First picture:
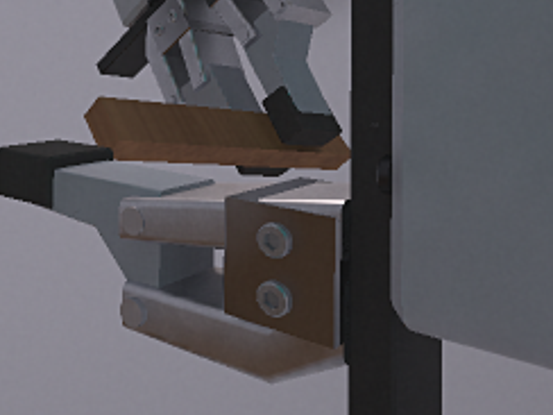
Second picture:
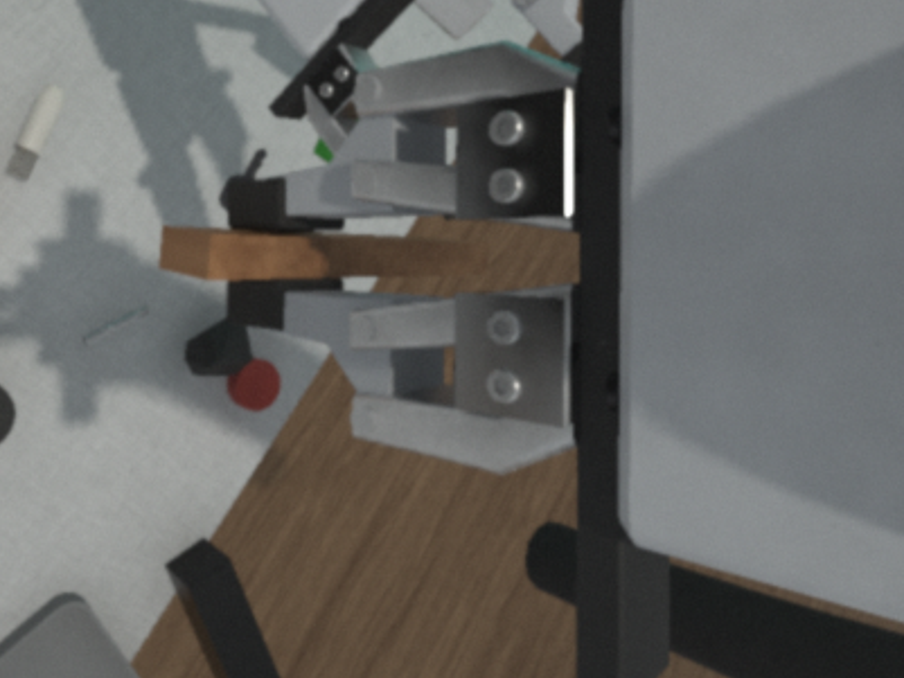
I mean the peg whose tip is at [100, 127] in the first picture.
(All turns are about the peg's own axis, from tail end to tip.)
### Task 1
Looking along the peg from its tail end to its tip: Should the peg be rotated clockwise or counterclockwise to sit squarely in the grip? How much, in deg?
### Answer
counterclockwise, 7°
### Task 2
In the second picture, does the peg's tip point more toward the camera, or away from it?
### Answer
away
